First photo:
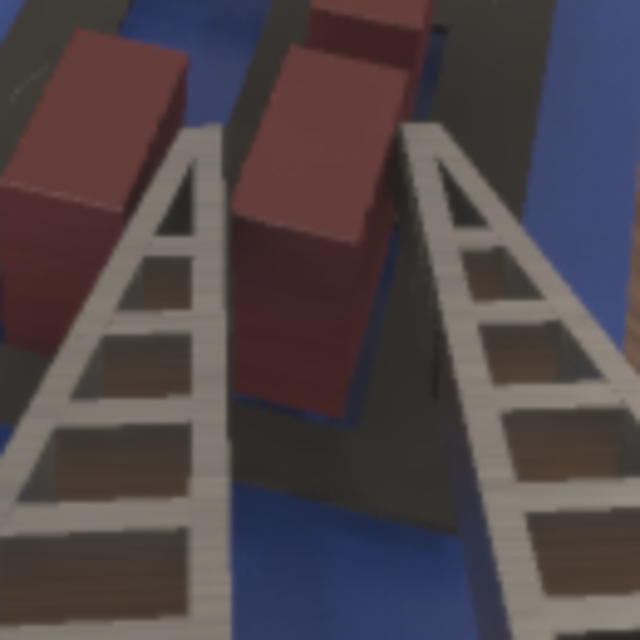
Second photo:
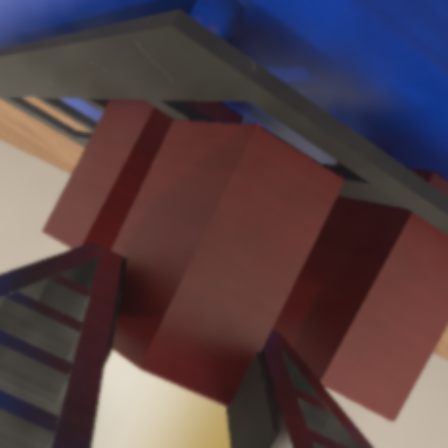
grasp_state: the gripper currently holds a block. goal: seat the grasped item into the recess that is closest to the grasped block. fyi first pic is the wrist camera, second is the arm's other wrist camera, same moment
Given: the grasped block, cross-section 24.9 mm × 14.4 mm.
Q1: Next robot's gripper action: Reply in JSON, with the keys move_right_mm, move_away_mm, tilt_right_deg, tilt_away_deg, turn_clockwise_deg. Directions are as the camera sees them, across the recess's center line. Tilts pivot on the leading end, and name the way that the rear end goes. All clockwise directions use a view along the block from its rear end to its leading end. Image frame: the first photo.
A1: {"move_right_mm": -0.8, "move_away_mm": 2.9, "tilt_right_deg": 2, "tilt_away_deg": 1, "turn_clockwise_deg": -2}

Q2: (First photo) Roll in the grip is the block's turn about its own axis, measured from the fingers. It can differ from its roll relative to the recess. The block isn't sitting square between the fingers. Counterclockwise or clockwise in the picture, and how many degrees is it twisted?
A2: Clockwise, 18°

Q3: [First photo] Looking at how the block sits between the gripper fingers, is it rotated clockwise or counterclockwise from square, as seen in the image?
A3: Clockwise
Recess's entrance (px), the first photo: [303, 301]
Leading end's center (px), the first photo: [308, 315]
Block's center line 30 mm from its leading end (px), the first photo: [321, 151]
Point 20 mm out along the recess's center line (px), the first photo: [318, 195]
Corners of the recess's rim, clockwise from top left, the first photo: [256, 188], [404, 223], [357, 431], [189, 390]
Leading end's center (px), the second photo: [254, 146]
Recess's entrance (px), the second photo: [257, 138]
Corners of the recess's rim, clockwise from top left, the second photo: [159, 100], [249, 101], [371, 184], [263, 166]
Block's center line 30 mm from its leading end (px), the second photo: [156, 348]
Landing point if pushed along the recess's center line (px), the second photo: [260, 135]
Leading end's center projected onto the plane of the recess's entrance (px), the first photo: [307, 323]
